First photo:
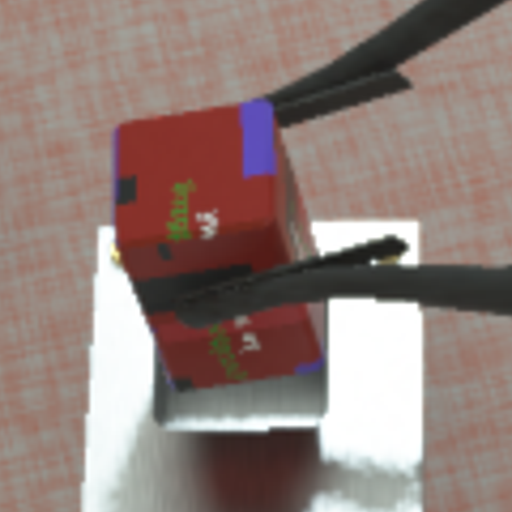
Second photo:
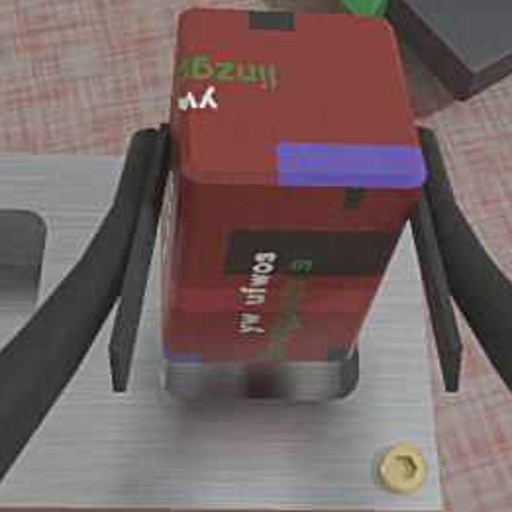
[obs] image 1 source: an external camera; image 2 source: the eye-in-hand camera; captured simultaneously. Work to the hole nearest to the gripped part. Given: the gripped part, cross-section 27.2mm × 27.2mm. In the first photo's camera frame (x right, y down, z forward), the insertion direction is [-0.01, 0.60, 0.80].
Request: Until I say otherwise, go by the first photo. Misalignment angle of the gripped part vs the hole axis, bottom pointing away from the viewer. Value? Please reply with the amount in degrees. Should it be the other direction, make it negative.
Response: -6

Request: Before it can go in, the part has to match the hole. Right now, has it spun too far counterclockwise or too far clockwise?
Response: counterclockwise

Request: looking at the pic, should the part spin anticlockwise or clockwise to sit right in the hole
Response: clockwise

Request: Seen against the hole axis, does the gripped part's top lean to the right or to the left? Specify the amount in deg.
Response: left, 8°

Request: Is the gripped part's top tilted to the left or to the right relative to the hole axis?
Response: left

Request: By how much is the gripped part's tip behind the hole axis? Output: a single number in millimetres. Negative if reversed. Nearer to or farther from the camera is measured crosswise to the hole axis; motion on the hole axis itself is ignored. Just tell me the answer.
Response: -1.9

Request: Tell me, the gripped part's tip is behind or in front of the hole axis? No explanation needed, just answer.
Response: in front

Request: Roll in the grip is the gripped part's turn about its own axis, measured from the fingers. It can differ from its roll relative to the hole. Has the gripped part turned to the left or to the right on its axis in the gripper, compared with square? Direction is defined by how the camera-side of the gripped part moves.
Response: right
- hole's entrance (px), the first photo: (242, 351)
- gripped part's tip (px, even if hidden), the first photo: (247, 321)
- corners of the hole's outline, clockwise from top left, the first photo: (157, 277), (331, 274), (329, 426), (150, 430)
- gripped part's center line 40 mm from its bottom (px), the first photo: (195, 180)
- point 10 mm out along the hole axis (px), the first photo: (238, 321)
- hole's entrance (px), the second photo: (259, 301)
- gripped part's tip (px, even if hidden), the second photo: (252, 281)
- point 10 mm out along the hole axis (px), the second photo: (262, 277)
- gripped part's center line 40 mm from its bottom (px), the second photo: (293, 102)
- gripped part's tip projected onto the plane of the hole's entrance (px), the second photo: (249, 312)
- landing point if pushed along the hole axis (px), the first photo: (252, 358)
